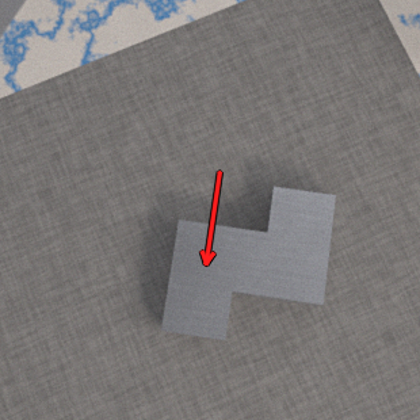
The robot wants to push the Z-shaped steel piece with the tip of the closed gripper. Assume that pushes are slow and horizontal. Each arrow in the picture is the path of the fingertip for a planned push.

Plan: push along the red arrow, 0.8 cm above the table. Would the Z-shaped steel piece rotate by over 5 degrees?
Yes.

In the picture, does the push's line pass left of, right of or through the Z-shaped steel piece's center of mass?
Left of it

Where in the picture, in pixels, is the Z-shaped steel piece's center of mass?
[249, 263]

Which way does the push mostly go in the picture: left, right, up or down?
down

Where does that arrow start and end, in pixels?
From [219, 172] to [206, 263]
